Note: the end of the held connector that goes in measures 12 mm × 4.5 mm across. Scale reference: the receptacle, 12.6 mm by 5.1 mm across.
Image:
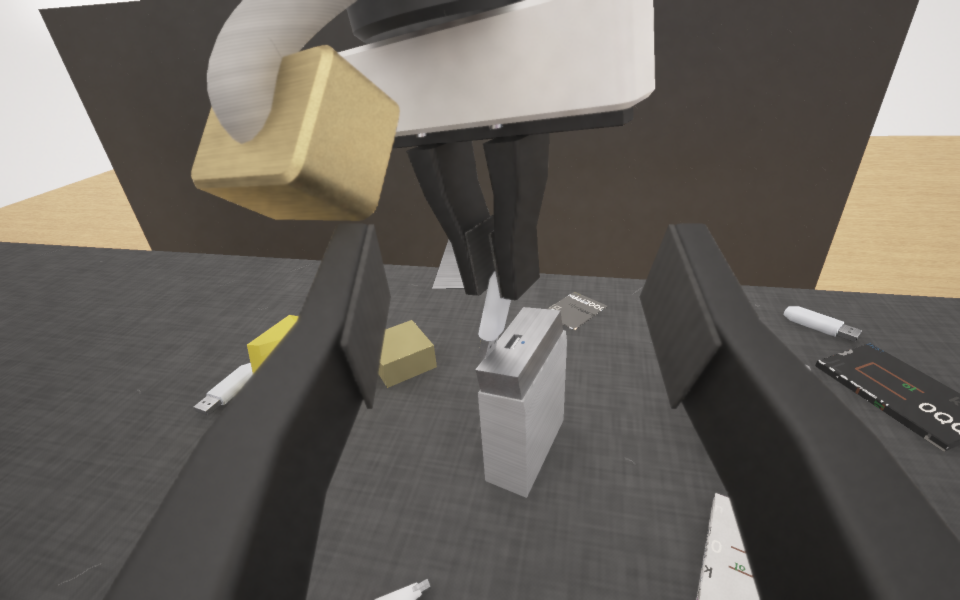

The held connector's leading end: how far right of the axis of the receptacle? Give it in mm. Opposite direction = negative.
-14.1
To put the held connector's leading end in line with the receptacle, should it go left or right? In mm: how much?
14.1 mm right
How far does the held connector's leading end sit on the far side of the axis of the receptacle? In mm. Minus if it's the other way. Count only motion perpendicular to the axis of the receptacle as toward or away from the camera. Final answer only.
-5.9
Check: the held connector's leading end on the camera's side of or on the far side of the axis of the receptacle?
camera's side
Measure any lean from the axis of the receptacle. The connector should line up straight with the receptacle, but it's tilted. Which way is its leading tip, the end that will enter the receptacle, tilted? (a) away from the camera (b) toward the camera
a
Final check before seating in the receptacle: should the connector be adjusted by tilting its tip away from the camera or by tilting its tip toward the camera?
It should be adjusted by tilting its tip 6.1° toward the camera.
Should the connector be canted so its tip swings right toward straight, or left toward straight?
Right
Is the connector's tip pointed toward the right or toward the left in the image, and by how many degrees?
Toward the left, 20.0°
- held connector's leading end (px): [486, 351]
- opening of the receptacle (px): [513, 341]
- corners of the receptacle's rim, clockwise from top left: [513, 334], [522, 335], [512, 349], [503, 347]
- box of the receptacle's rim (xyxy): [503, 334, 522, 349]
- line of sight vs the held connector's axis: 51.8 degrees
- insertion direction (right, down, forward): [0.19, 0.87, 0.45]
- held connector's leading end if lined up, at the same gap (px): [513, 339]
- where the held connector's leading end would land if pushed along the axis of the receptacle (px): [487, 353]
